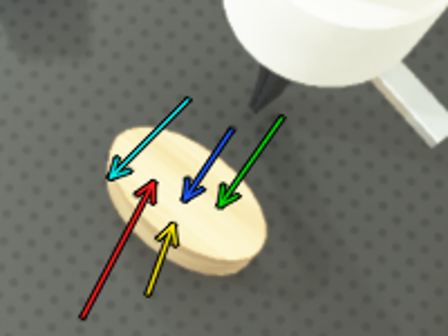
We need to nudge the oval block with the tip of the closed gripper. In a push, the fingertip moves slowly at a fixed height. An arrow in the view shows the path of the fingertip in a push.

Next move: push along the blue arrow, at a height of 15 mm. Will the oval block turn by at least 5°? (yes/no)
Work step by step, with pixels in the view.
The push goes from (231, 130) to (185, 199).
In the view, it goes mostly down.
The center of mass is at (182, 202).
The push's line passes through the center of mass.
Pushing down, through the center of mass, slides it with almost no turn.
Answer: no
